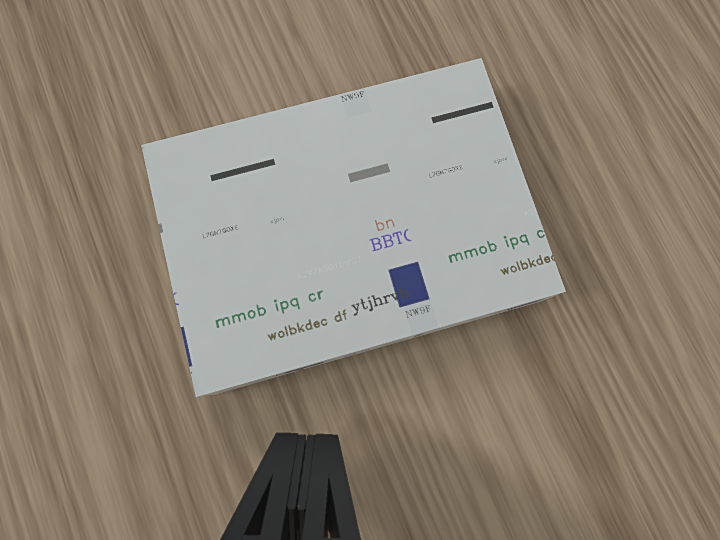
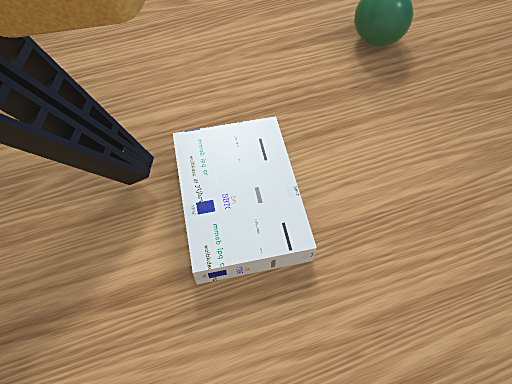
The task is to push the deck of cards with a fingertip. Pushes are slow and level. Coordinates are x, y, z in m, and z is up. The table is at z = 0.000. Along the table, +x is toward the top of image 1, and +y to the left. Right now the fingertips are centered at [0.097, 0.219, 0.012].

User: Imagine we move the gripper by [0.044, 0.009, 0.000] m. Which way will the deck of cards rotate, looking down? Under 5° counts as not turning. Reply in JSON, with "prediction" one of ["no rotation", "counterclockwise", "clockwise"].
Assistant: {"prediction": "clockwise"}

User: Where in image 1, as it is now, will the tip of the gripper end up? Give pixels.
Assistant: [272, 257]

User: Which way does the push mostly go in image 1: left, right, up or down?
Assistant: up

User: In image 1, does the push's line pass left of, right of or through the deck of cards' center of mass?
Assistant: Left of it
